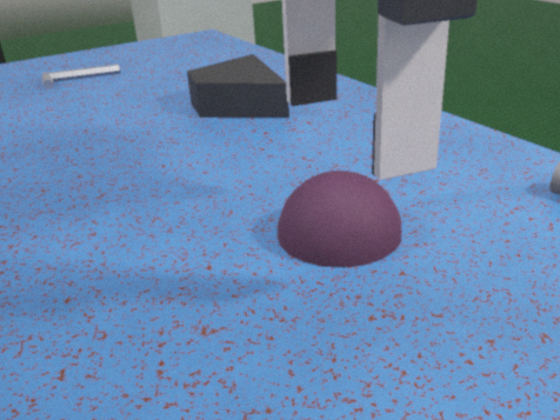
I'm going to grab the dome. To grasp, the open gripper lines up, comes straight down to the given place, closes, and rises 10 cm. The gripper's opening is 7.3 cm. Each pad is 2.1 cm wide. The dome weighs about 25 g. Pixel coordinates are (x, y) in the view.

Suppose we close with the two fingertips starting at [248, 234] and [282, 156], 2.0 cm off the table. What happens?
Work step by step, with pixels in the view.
Way in: clear.
Between the pads: nothing. They close 0.2 cm to the side of it.
Answer: The fingers miss it, and close on air.
